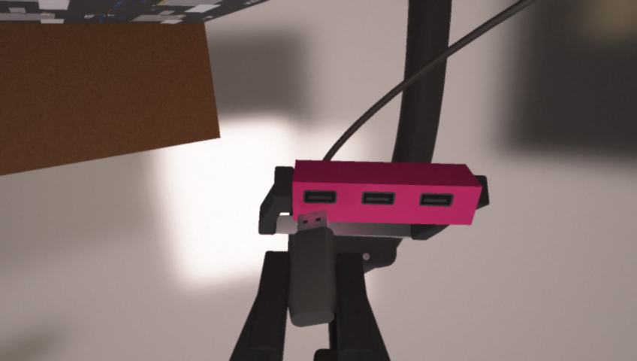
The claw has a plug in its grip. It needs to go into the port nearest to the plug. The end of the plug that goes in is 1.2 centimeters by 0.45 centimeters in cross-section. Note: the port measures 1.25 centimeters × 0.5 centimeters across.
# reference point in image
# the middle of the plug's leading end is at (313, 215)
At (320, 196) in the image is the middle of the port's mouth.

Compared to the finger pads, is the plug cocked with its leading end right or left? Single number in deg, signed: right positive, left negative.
-1
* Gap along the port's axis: 6.1 mm
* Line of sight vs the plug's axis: 39°
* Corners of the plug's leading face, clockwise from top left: (297, 214), (326, 208), (328, 217), (300, 222)

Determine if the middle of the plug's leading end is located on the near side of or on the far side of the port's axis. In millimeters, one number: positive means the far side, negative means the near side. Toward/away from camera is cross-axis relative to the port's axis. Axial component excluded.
5.4

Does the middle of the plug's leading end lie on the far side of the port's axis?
Yes
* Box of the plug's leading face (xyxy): [297, 208, 328, 222]
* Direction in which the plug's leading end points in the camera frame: [-0.01, -0.55, 0.84]

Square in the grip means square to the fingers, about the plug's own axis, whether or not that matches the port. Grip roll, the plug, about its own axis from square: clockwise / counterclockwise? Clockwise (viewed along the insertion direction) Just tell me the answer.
Counterclockwise
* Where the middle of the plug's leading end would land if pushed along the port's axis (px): (313, 207)

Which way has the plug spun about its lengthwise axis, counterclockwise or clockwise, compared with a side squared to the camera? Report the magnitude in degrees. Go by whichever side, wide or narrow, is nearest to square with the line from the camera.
Counterclockwise, 14°
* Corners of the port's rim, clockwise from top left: (305, 191), (335, 192), (334, 202), (305, 201)

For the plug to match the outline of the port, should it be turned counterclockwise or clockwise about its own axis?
Clockwise

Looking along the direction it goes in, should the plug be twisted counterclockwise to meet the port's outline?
No.

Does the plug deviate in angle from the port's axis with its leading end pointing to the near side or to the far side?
Near side

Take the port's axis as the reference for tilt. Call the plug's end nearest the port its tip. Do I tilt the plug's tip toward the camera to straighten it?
No.
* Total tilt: 3°
